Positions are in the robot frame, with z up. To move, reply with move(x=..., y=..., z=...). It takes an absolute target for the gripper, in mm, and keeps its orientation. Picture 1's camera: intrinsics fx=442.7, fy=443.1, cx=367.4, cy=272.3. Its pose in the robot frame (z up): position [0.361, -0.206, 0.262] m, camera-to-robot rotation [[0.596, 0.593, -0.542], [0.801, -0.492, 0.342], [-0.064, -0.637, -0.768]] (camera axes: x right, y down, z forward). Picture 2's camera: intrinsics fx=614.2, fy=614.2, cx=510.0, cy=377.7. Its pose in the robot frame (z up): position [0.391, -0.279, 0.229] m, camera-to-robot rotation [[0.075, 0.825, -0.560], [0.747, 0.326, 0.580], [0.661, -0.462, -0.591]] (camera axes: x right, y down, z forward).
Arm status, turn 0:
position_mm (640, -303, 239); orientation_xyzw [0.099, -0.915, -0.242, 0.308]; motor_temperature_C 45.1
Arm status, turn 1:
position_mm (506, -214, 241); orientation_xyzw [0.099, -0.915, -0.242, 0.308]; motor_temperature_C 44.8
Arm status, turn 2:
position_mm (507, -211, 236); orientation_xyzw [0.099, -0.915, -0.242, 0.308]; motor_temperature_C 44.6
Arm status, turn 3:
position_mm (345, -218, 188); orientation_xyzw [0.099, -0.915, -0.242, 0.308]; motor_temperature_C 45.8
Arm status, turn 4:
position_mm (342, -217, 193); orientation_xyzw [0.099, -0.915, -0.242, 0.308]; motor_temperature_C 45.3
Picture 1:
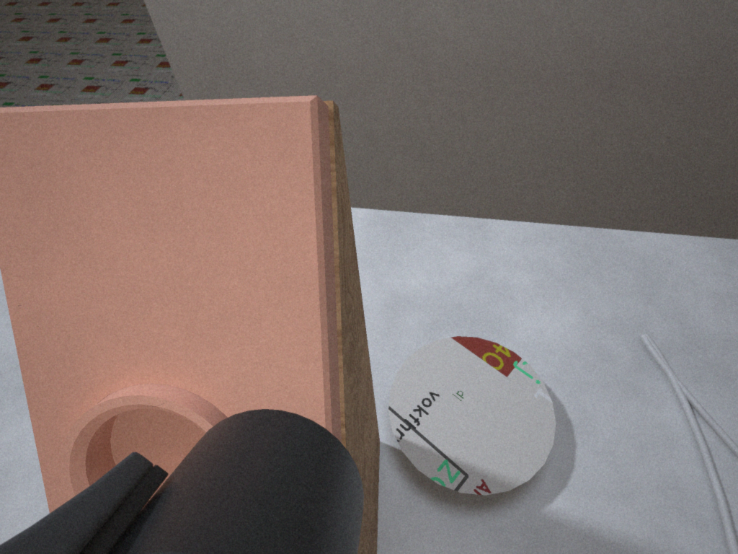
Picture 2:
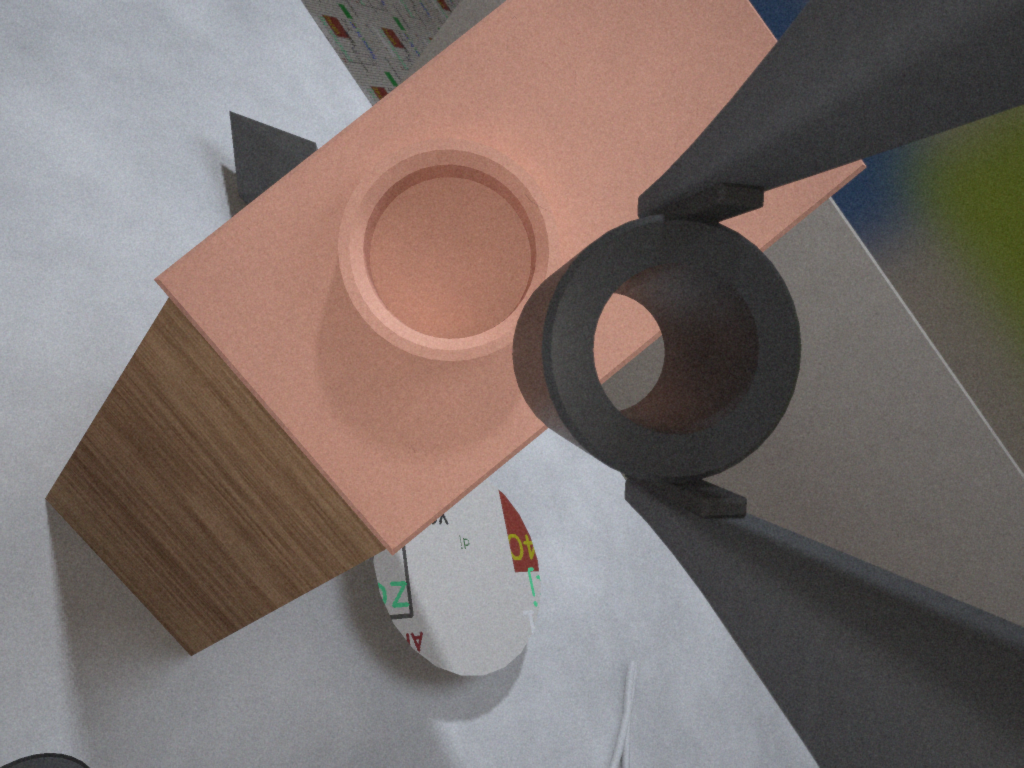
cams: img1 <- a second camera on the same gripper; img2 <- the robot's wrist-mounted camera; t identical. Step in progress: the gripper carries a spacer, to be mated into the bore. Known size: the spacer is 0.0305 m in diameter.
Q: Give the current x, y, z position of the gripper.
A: (342, -217, 193)
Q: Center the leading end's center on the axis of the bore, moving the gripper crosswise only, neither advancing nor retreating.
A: move(x=327, y=-243, z=186)
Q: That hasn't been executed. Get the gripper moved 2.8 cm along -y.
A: move(x=342, y=-245, z=193)
